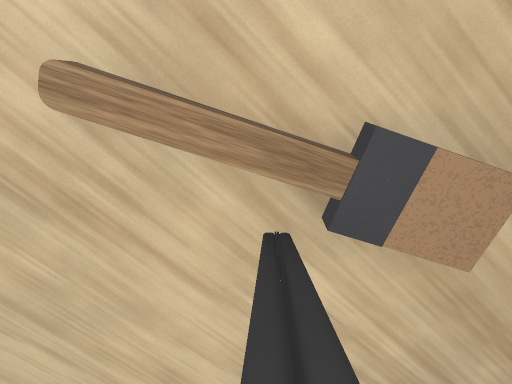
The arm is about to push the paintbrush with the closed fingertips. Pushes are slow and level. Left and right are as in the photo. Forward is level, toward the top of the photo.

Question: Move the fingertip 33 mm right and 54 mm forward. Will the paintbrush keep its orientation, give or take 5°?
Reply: No.

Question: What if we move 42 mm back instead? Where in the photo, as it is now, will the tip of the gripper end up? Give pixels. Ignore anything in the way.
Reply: (273, 313)
